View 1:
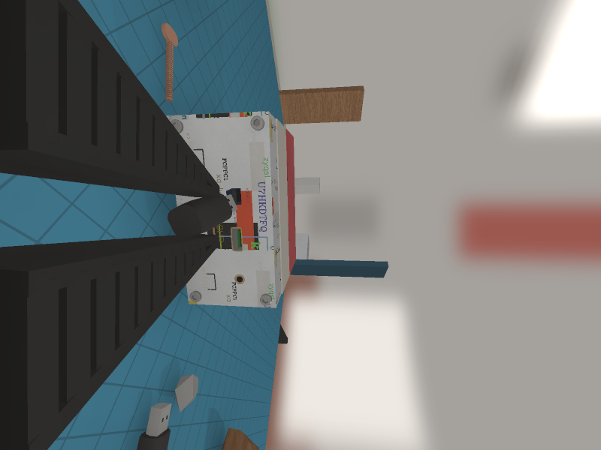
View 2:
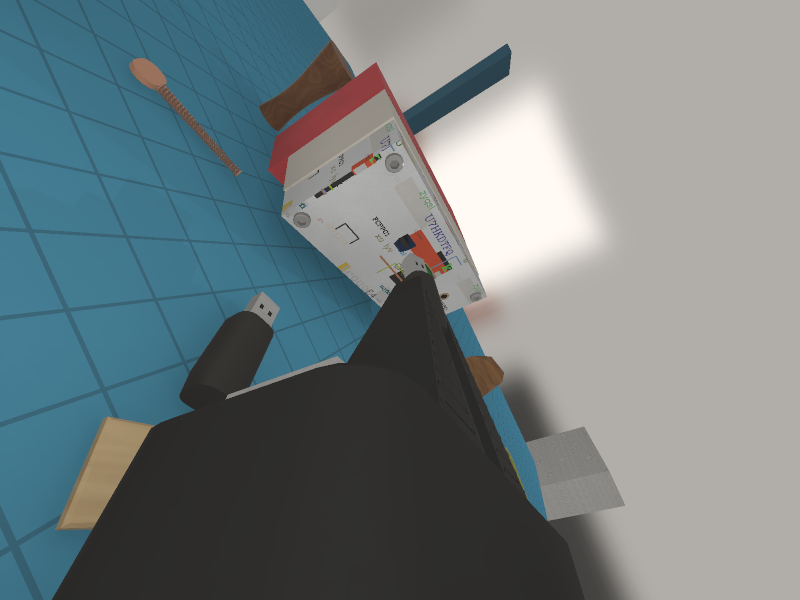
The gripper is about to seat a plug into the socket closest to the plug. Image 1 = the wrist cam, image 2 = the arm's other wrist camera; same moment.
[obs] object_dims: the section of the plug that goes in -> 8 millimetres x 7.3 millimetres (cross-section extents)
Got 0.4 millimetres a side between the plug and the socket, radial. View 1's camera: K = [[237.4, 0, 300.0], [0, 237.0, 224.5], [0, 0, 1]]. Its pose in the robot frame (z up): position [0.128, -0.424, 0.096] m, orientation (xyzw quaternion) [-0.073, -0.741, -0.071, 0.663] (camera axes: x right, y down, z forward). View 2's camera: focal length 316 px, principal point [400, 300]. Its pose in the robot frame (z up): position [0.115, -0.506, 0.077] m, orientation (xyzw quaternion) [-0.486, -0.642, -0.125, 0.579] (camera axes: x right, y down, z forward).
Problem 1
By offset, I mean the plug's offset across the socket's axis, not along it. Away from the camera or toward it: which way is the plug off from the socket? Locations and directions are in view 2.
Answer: away
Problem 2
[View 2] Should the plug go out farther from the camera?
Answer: No
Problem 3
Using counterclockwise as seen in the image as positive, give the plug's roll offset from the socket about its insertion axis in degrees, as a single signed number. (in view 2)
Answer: 20
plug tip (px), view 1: [228, 204]
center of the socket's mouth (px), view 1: [233, 196]
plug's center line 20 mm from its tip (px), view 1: [209, 212]
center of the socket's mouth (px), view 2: [404, 243]
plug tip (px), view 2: [411, 260]
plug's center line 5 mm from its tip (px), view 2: [413, 268]
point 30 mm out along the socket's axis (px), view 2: [416, 294]
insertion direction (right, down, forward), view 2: [-0.14, -0.77, 0.62]
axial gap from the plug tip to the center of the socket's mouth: 8.6 mm
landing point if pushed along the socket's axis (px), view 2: [408, 247]
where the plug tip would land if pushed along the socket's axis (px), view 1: [234, 202]
